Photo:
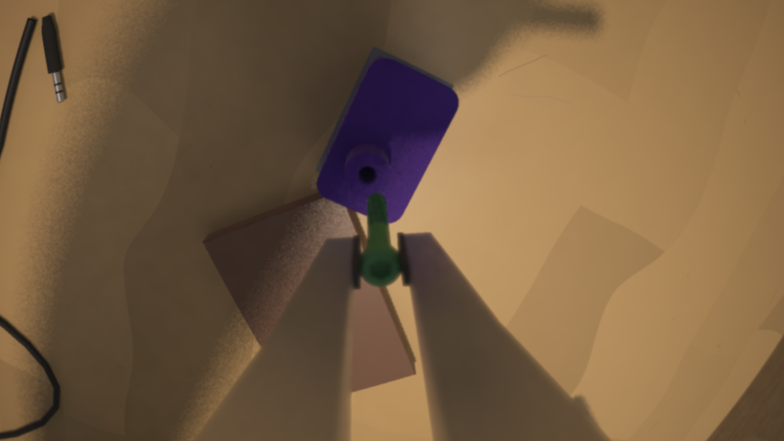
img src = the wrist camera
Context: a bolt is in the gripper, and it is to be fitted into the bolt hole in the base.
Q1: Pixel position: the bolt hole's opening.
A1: [367, 175]
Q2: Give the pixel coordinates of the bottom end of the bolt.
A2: [376, 201]
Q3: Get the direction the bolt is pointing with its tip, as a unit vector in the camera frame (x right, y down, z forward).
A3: [-0.04, -0.41, 0.91]
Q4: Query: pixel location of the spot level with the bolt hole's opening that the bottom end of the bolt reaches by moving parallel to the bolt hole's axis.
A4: [375, 178]
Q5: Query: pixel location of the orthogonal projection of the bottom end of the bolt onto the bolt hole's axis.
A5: [367, 197]
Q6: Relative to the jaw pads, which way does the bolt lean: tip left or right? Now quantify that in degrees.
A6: 0°
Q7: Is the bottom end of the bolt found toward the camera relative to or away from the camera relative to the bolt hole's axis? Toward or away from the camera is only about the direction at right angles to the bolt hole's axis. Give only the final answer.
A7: away
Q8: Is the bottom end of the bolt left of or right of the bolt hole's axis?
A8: right
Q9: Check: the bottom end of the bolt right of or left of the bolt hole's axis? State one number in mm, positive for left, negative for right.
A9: -2.4
